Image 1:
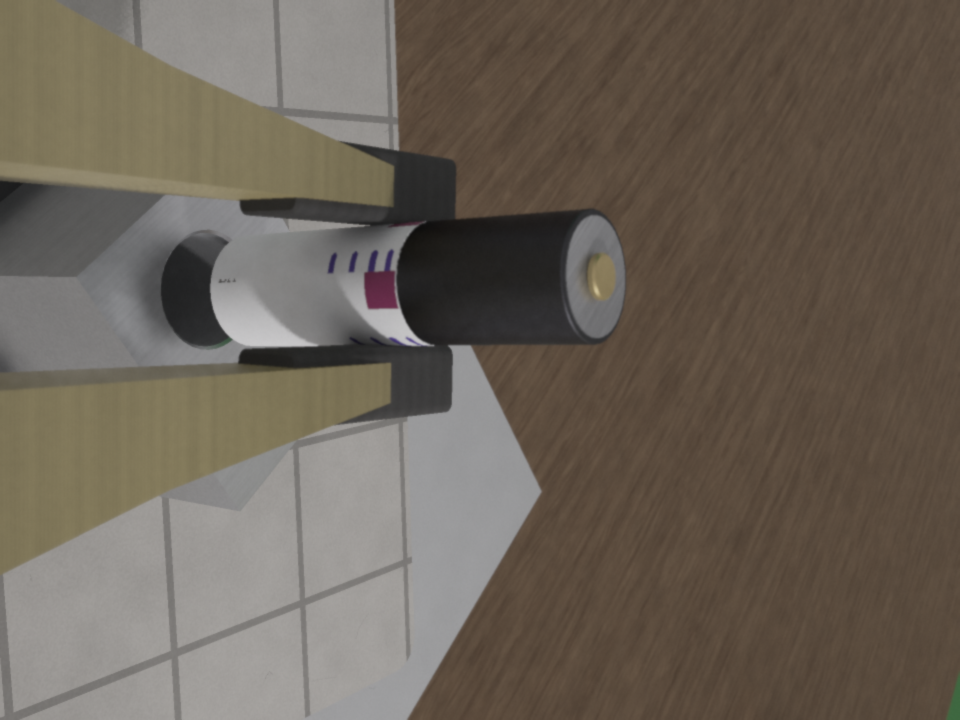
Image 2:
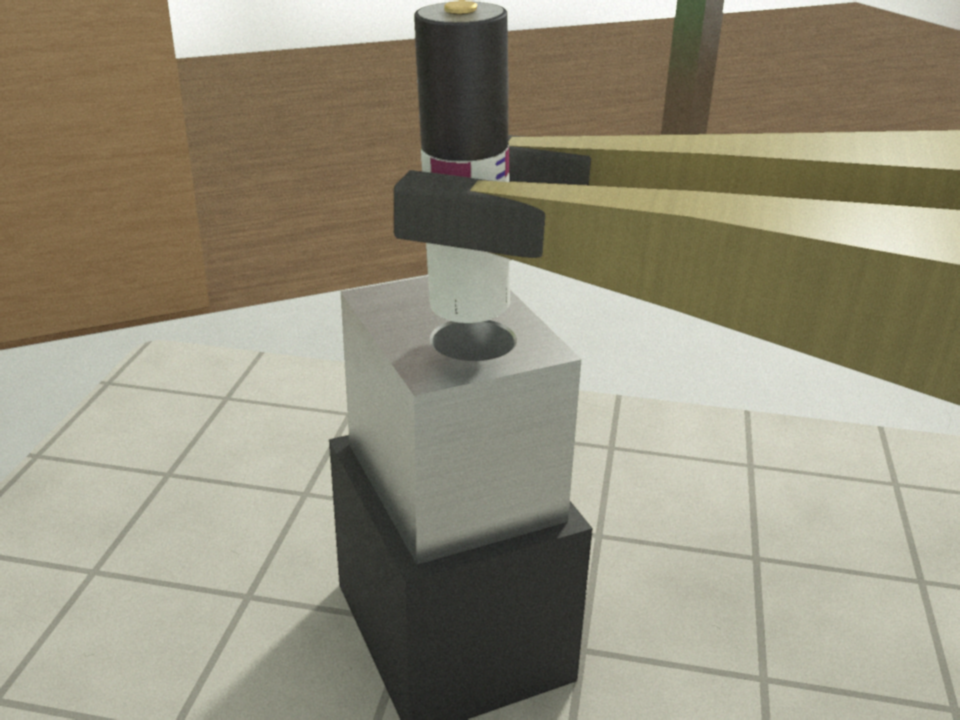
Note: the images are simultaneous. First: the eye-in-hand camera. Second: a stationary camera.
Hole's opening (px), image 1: (208, 289)
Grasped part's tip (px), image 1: (250, 290)
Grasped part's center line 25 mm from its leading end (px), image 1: (366, 286)
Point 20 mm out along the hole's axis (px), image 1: (293, 292)
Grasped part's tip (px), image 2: (470, 303)
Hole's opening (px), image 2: (473, 338)
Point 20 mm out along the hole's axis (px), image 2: (474, 260)
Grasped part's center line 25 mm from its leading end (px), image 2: (466, 202)
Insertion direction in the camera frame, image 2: [-0.02, 0.86, 0.51]
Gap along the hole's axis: 0.0091 m
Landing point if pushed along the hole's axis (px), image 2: (469, 338)
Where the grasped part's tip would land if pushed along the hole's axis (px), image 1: (213, 289)
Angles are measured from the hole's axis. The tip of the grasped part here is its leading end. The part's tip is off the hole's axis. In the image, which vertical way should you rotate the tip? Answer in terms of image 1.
Up
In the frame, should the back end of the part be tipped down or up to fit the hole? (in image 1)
down
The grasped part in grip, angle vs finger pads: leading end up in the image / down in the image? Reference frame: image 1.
Down
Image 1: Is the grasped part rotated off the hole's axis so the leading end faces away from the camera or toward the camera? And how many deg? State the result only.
2 deg toward
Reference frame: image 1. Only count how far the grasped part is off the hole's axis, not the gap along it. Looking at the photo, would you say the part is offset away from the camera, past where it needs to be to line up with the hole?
Yes
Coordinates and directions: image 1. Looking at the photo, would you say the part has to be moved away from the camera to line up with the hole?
No
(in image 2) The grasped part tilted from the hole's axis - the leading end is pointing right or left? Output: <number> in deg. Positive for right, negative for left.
2
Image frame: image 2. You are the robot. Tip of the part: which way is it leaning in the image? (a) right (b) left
a
